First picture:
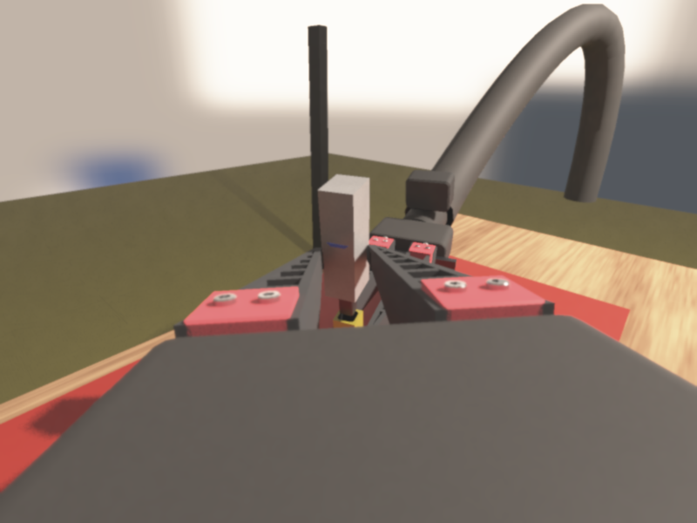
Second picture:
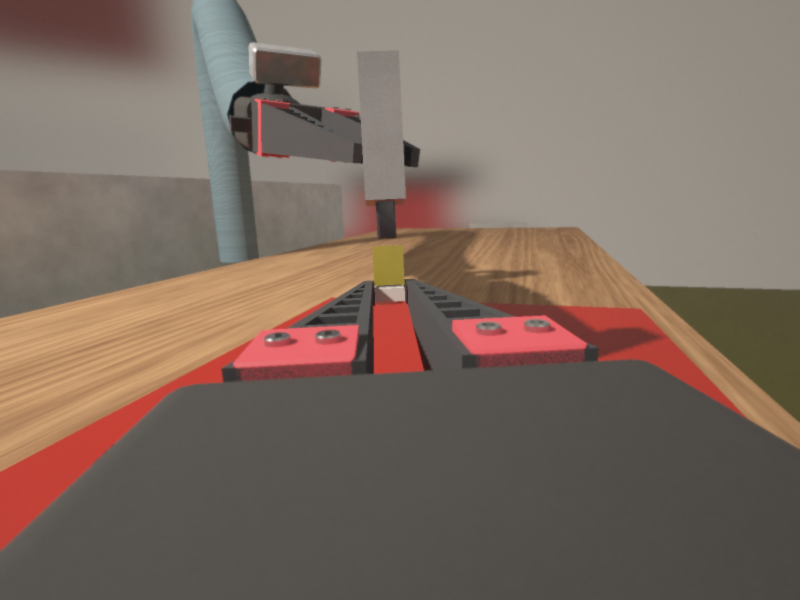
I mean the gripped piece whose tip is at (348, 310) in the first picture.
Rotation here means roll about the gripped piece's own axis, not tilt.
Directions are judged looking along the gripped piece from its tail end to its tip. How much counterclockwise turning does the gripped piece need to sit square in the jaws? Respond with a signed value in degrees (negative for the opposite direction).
25
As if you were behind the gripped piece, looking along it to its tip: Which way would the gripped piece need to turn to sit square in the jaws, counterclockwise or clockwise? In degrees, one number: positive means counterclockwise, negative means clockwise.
25
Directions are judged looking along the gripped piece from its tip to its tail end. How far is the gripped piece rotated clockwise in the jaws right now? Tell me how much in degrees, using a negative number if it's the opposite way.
-25
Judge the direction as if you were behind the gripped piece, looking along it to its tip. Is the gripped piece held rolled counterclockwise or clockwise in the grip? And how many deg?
clockwise, 25 degrees
